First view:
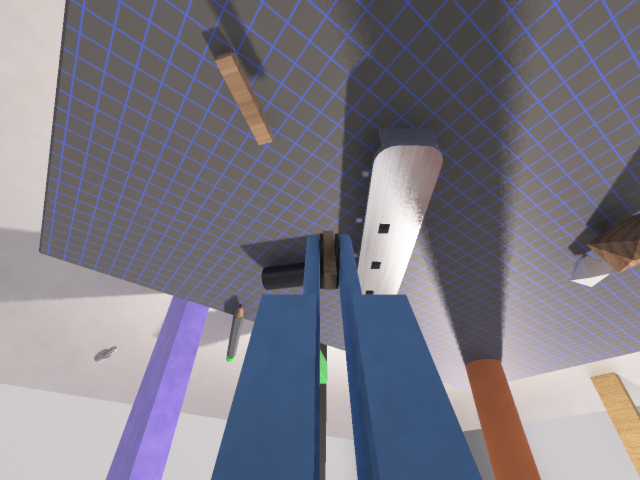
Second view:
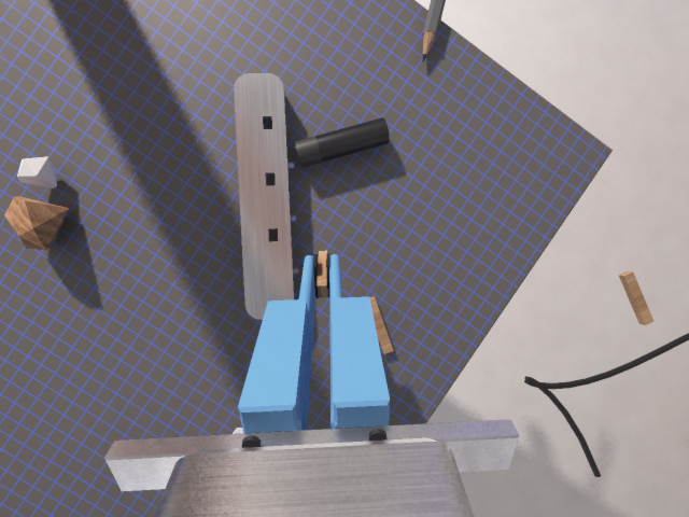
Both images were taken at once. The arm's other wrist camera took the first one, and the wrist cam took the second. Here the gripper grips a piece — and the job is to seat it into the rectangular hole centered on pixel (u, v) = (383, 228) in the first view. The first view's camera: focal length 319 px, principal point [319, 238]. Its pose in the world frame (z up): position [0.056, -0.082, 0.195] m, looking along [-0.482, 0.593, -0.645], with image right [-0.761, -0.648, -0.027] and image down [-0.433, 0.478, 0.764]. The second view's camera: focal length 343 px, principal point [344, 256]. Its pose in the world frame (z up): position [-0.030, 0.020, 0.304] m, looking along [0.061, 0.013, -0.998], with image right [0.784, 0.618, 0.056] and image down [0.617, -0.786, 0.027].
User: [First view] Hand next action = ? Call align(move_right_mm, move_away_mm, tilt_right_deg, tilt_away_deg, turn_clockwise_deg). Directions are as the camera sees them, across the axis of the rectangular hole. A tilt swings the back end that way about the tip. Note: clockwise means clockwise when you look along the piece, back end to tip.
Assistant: align(31.4, 19.5, -5, 24, 0)
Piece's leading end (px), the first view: [327, 236]
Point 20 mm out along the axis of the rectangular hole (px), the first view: [387, 255]
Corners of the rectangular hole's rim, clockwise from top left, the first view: [379, 223], [390, 223], [388, 233], [377, 233]
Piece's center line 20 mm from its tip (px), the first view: [328, 255]
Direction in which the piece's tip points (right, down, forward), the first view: [0.00, -0.43, 0.90]
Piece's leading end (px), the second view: [323, 256]
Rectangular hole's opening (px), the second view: [273, 235]
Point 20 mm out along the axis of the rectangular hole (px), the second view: [268, 233]
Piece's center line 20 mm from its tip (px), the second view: [322, 271]
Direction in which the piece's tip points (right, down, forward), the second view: [-0.04, -0.44, 0.90]
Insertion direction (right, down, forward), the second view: [-0.06, -0.03, 1.00]
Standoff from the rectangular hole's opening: 20.3 mm
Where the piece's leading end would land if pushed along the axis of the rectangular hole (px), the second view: [323, 255]
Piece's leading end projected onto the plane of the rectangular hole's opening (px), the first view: [328, 209]
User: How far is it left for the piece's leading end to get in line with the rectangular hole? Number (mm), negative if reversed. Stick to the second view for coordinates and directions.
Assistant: 34.3
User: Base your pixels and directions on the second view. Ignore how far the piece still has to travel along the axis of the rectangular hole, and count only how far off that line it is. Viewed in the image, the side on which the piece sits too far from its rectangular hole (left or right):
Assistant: Right
